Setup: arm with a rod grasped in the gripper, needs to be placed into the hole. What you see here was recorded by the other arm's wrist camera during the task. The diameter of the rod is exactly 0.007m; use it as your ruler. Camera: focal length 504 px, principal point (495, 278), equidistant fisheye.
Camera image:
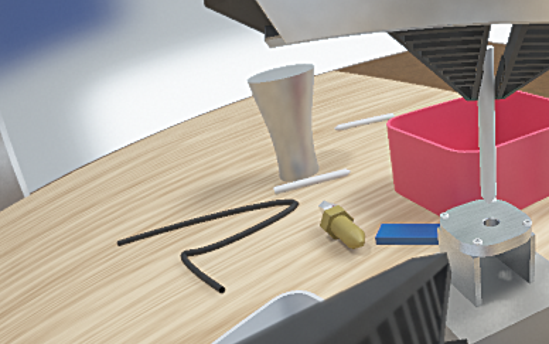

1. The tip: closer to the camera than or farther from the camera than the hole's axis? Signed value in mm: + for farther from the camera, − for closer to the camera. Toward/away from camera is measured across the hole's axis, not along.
-1

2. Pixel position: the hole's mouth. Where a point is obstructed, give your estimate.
(490, 221)

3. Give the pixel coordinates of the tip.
(489, 202)

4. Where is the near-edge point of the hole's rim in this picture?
(491, 226)

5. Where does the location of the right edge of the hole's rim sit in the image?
(498, 221)

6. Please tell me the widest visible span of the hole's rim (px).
16 px

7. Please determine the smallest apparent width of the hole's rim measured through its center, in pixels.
8 px

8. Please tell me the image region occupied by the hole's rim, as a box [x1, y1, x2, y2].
[482, 217, 498, 226]

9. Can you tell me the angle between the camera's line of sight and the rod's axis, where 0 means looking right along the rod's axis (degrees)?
62°

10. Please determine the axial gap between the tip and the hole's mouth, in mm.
11 mm

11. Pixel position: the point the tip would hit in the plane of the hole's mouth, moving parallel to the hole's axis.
(489, 223)
